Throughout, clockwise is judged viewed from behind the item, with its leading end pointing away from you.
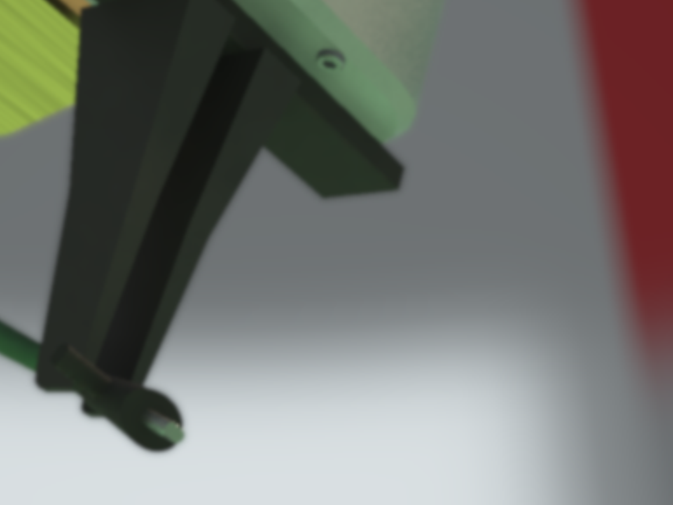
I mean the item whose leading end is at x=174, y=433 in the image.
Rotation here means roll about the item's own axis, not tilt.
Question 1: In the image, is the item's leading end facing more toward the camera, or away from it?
Toward
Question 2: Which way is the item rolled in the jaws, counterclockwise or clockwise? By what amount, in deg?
Counterclockwise, 6 degrees
